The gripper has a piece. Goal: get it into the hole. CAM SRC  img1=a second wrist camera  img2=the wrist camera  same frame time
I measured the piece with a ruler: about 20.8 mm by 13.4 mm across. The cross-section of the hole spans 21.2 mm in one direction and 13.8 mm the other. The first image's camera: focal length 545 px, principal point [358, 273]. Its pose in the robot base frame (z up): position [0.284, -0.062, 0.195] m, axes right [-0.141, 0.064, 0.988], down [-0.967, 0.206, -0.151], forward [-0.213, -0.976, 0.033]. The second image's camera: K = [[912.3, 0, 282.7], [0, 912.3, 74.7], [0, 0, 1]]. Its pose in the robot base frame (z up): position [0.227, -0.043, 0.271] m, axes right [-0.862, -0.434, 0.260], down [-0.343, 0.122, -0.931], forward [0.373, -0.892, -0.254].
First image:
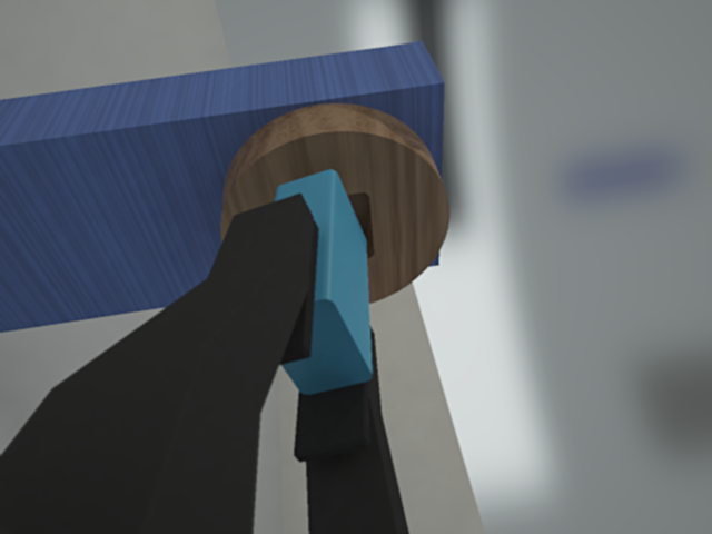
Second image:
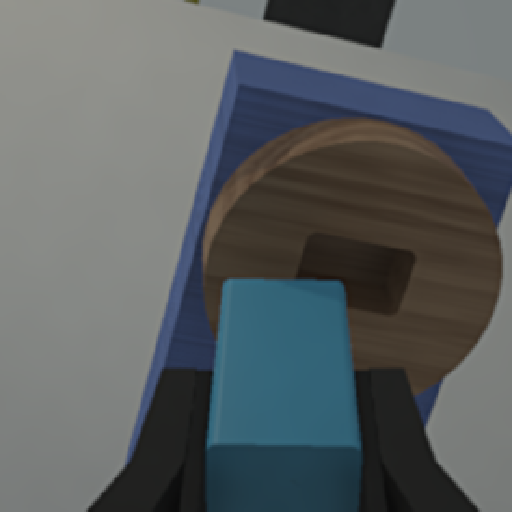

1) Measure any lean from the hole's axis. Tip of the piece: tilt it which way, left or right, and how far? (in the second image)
6° to the left

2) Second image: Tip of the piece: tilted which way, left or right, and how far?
6° to the right

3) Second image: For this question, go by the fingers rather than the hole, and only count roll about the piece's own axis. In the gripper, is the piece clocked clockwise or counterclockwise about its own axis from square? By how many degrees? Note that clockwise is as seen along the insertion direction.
1° clockwise

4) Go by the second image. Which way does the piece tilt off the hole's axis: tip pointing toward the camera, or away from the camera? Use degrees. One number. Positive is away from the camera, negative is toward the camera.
-4

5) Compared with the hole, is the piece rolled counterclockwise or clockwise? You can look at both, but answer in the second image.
Counterclockwise

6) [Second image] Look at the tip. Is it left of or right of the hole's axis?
Left

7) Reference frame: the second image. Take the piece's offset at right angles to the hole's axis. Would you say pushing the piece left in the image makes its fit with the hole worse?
Yes
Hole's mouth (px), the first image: [344, 230]
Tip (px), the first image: [323, 217]
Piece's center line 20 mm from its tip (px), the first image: [319, 278]
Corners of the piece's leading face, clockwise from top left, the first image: [273, 187], [335, 167], [368, 244], [312, 260]
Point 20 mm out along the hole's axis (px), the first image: [354, 288]
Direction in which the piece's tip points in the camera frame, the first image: [-0.02, -0.65, 0.76]
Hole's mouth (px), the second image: [354, 274]
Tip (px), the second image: [283, 312]
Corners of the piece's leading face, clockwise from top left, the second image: [222, 278], [345, 281], [341, 345], [223, 343]
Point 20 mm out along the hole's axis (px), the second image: [374, 334]
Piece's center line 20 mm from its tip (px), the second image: [283, 392]
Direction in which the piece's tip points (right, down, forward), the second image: [0.00, -0.37, 0.93]
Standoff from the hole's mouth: 10.7 mm
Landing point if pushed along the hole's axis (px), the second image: [277, 281]
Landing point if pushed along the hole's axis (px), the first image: [319, 188]

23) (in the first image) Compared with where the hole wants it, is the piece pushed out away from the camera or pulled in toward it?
Pulled in
